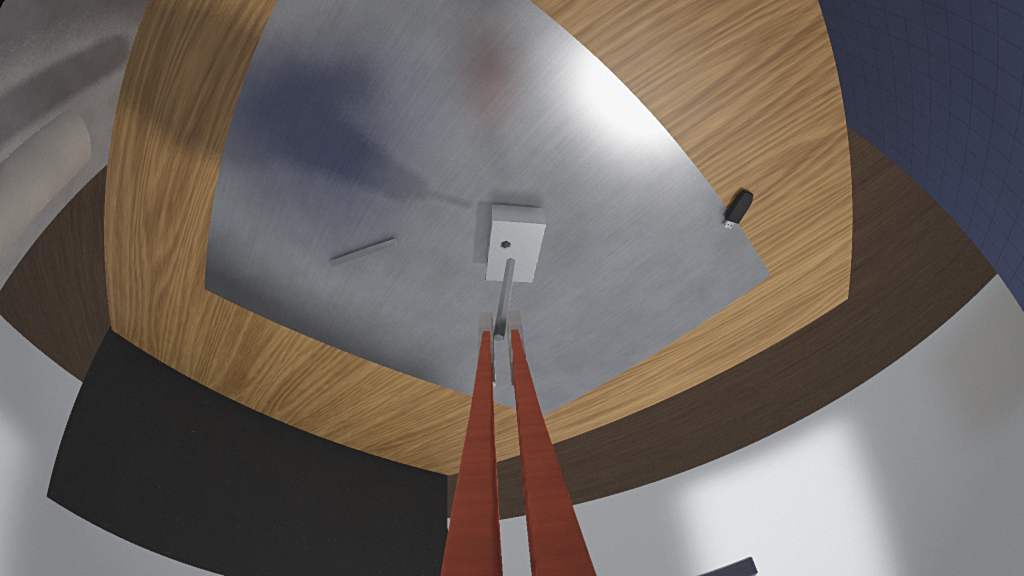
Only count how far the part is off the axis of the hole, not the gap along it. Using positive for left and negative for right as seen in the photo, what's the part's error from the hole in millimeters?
-3 mm
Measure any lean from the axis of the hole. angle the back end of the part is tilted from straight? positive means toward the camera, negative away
+7°
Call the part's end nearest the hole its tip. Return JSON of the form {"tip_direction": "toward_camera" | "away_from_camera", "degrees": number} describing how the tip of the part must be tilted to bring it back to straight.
{"tip_direction": "toward_camera", "degrees": 7}
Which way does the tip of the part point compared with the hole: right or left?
Right
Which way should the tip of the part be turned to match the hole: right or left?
Left
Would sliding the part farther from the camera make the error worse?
No
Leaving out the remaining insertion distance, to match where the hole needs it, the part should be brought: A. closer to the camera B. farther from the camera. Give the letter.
B
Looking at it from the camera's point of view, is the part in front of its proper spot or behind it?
front
